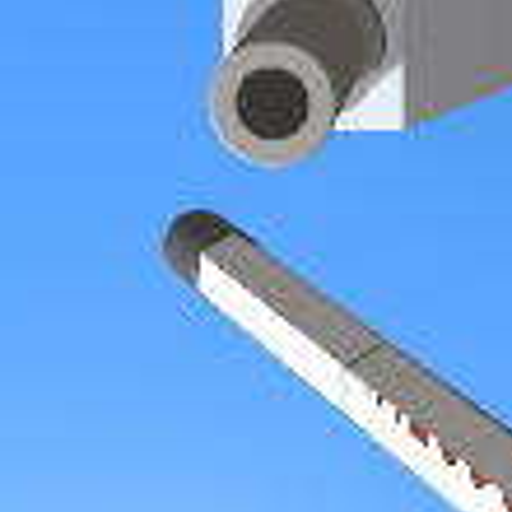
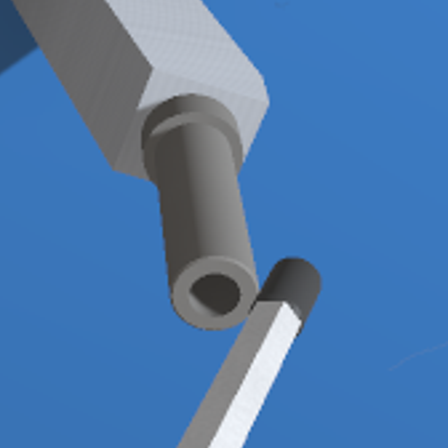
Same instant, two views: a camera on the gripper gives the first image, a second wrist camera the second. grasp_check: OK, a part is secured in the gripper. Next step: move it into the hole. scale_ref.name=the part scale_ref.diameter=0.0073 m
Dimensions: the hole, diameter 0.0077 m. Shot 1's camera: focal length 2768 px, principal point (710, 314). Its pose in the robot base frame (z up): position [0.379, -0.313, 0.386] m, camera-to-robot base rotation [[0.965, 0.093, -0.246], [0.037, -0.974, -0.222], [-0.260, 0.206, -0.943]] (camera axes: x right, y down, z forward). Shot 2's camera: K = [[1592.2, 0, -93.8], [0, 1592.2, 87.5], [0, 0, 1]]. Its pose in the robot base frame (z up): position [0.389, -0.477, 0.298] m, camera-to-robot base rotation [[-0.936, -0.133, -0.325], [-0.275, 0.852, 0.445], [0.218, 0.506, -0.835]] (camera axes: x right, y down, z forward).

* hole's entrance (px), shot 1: (272, 103)
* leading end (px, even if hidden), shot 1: (197, 242)
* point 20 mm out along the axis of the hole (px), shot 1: (252, 134)
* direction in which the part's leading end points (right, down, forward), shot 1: [-0.41, -0.21, 0.89]
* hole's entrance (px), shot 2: (214, 295)
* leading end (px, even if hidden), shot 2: (297, 277)
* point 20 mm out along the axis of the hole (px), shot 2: (227, 375)
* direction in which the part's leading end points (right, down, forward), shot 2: [0.42, -0.31, 0.85]
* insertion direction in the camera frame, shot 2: [0.09, -0.44, 0.89]
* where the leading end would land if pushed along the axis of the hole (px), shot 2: (287, 238)
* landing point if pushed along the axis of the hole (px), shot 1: (209, 222)
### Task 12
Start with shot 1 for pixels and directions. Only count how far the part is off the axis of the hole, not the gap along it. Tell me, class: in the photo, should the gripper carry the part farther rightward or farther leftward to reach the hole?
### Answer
It should carry it farther rightward.
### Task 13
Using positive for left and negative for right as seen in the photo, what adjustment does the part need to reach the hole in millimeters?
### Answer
-6.9 mm
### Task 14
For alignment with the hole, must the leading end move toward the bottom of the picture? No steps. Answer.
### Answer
no
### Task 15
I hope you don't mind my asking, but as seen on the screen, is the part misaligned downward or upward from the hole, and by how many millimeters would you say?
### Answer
Downward, 12.4 mm
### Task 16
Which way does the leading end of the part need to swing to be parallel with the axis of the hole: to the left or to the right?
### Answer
right
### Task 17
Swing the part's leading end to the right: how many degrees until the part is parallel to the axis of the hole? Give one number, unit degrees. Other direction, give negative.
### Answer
20.8
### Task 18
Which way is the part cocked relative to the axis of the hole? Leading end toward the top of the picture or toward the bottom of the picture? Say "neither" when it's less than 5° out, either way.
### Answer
neither
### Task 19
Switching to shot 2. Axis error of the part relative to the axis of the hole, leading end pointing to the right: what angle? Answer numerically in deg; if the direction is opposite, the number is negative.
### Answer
18.0
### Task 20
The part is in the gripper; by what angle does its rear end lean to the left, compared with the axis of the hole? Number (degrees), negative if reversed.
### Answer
18.0
